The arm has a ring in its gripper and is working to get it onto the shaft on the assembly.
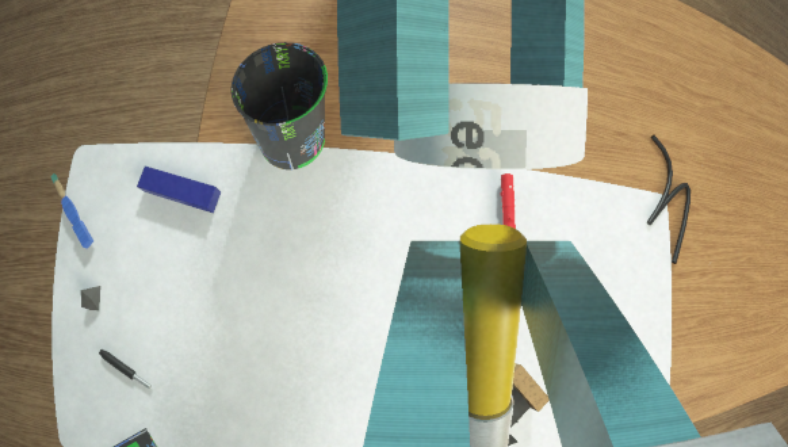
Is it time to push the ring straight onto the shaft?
Not yet. Shift the ring 6 mm towards the camera. Then push it straight on.
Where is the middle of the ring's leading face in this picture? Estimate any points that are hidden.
(489, 149)
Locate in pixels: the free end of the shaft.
(493, 233)
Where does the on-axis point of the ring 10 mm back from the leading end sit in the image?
(489, 113)
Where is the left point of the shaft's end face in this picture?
(465, 232)
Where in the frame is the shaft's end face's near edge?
(493, 243)
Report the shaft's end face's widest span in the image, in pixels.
56
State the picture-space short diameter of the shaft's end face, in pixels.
20
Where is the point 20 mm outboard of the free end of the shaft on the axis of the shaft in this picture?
(495, 161)
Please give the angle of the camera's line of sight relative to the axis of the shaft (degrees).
70
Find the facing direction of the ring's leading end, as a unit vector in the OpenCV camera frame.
[0.01, 0.90, 0.43]
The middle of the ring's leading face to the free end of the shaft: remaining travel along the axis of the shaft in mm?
22 mm
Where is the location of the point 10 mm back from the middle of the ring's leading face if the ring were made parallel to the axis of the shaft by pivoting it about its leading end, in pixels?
(490, 113)
